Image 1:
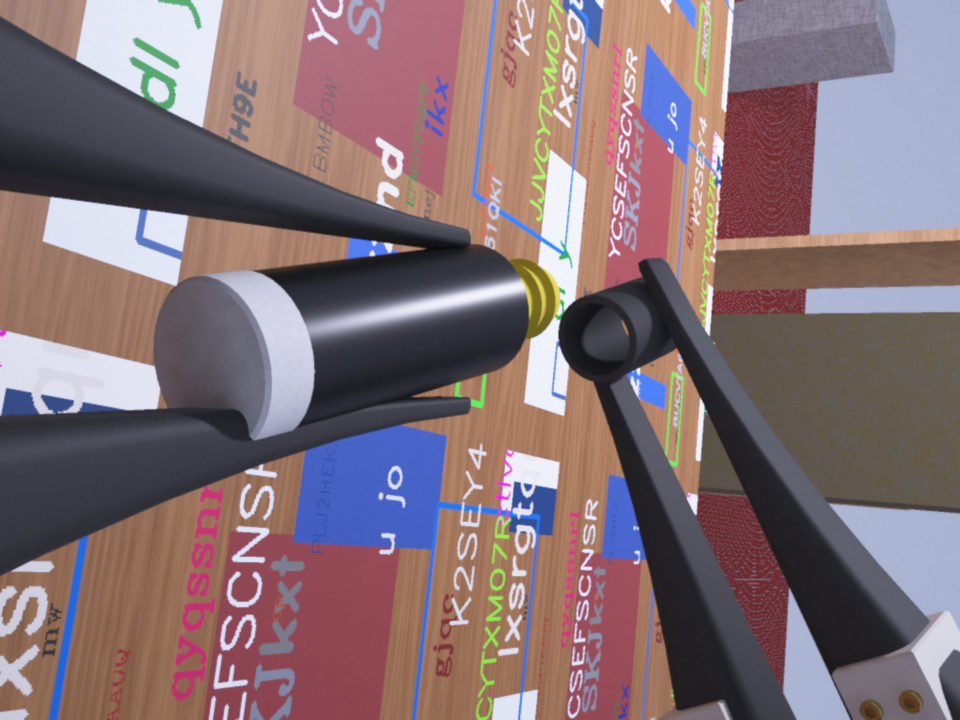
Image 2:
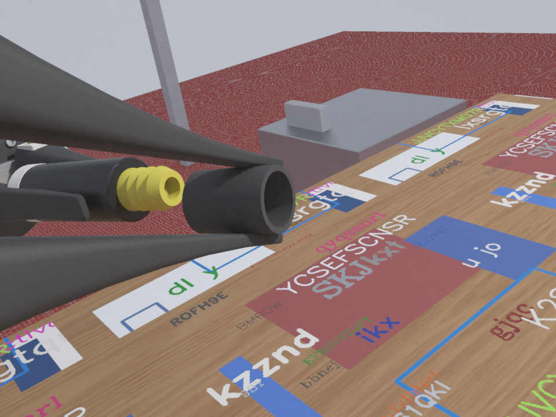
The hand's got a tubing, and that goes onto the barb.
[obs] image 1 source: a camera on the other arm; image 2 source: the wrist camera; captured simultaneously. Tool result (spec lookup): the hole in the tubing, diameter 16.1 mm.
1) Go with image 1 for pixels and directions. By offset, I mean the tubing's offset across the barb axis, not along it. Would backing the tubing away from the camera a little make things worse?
Yes
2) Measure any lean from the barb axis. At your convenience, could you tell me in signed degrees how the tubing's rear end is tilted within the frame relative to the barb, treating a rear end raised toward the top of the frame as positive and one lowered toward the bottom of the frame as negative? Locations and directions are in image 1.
+3°
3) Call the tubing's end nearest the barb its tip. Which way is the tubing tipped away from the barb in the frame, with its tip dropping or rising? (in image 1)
dropping
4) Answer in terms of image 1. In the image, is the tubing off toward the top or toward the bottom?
Bottom
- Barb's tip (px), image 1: (533, 296)
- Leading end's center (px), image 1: (595, 339)
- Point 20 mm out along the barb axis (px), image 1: (585, 285)
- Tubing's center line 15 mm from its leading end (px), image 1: (627, 326)
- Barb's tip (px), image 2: (172, 188)
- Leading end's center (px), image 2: (202, 201)
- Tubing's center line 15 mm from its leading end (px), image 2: (243, 200)
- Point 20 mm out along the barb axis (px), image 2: (217, 186)
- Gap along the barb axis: 23 mm
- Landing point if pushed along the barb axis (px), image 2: (148, 202)
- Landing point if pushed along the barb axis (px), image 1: (538, 357)
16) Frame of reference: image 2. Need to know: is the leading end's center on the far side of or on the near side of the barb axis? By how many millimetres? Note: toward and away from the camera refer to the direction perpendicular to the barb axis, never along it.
Near side, 11 mm
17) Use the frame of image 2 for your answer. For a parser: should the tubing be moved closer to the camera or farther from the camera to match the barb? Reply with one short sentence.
It should be moved farther from the camera.
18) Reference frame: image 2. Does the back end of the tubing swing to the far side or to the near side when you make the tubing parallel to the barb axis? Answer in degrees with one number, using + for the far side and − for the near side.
-3
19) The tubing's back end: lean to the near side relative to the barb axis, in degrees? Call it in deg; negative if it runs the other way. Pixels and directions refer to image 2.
-3
